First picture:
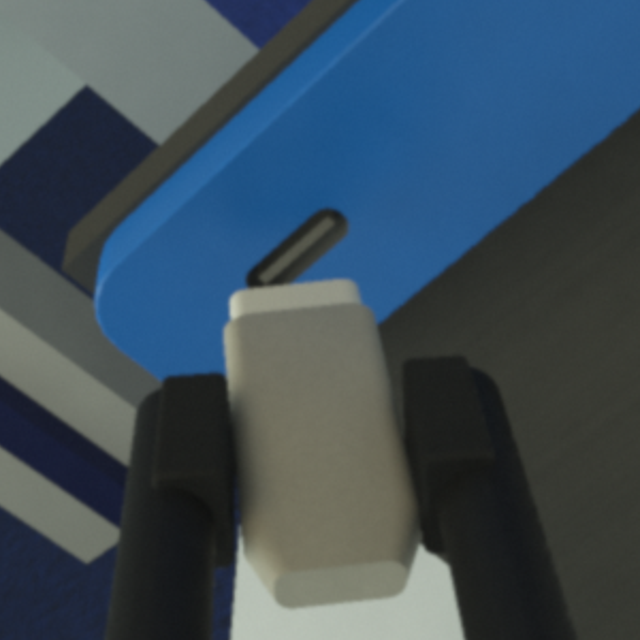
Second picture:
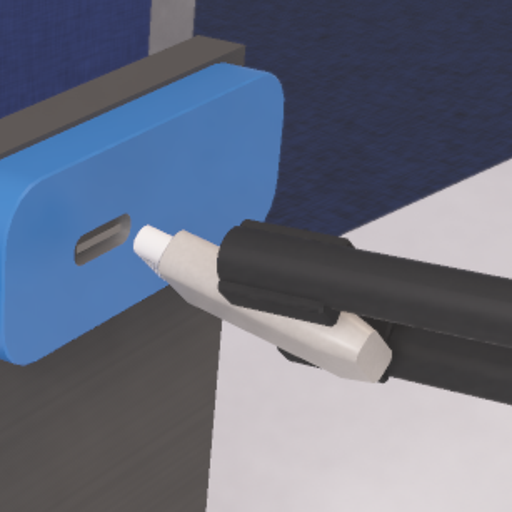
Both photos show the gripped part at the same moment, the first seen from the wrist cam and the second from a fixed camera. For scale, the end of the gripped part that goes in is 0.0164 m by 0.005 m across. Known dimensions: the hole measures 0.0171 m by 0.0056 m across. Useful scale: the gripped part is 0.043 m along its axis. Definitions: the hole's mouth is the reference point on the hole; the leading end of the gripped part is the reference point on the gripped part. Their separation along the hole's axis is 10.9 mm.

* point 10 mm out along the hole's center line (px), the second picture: (151, 253)
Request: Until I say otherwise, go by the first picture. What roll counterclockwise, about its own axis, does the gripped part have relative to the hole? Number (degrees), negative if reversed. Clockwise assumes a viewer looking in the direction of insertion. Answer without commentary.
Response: -41
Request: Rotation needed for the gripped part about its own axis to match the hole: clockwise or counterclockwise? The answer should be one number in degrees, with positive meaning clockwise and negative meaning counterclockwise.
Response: -41
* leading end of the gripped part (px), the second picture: (154, 251)
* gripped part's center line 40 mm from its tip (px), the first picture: (335, 557)
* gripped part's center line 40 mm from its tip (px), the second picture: (356, 348)
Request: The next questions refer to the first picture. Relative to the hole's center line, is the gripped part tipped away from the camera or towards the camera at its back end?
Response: away
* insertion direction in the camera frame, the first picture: [-0.02, -0.46, 0.89]
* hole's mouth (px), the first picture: (296, 253)
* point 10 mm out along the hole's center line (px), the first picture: (301, 295)
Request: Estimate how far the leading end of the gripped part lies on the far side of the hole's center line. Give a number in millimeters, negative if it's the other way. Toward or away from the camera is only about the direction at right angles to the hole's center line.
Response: -0.2
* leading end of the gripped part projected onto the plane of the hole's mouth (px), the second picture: (101, 236)
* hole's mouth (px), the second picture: (103, 239)
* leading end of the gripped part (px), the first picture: (294, 297)
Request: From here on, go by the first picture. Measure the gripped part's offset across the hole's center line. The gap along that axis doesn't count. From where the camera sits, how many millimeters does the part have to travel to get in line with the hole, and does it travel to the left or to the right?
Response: 0.9 mm, to the right
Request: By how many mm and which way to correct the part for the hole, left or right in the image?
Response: 0.9 mm right
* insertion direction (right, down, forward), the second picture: [-0.75, -0.31, 0.58]
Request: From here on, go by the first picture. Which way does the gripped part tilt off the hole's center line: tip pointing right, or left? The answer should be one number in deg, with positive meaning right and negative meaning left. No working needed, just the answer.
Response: -2
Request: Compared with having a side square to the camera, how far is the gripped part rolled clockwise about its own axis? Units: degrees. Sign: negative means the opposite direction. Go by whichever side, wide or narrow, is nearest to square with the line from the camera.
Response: 4
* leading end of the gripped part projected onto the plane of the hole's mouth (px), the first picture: (289, 253)
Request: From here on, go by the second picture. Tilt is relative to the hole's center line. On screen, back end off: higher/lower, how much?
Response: Lower, 8°
